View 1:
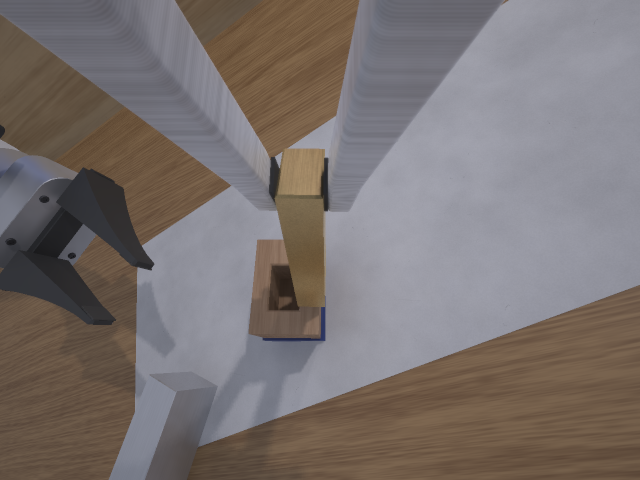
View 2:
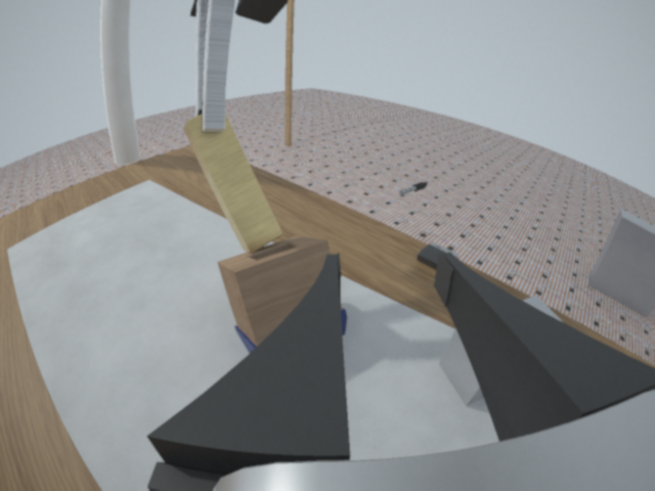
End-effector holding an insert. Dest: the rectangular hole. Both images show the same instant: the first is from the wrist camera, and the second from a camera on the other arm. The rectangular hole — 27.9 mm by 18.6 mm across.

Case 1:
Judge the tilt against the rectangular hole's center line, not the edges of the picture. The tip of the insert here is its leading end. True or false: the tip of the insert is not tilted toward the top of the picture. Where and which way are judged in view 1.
True
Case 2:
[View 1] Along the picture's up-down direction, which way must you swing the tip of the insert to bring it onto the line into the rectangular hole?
Upward
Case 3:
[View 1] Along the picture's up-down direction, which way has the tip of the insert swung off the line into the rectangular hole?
Downward
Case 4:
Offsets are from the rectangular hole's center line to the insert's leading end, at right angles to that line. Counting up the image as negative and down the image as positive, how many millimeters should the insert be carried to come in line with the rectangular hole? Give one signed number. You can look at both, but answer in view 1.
-1 mm
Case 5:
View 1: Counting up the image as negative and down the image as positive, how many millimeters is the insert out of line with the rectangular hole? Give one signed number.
+1 mm
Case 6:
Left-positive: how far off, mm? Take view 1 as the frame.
-17 mm
